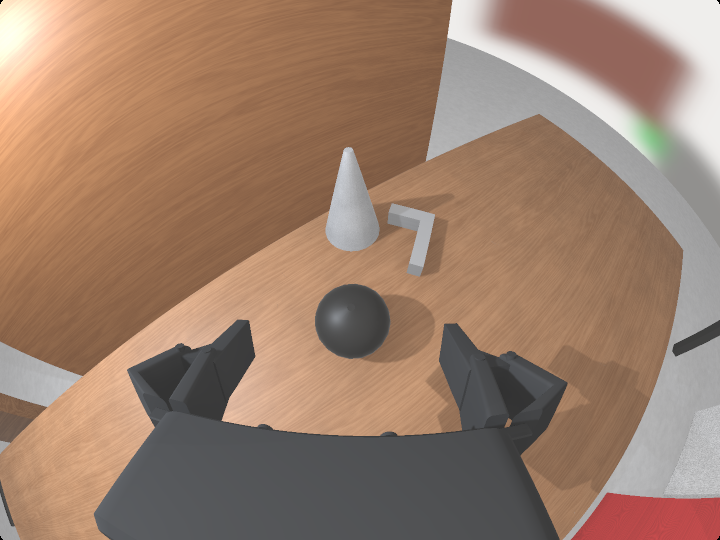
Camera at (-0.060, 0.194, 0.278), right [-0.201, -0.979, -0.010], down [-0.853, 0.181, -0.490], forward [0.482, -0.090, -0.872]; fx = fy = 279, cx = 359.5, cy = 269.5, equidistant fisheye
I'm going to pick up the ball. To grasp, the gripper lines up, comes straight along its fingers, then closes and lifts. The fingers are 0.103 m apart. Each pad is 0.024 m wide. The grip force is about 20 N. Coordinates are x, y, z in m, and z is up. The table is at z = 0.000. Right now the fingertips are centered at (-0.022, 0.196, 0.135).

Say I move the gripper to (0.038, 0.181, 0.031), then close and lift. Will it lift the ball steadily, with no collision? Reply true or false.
true
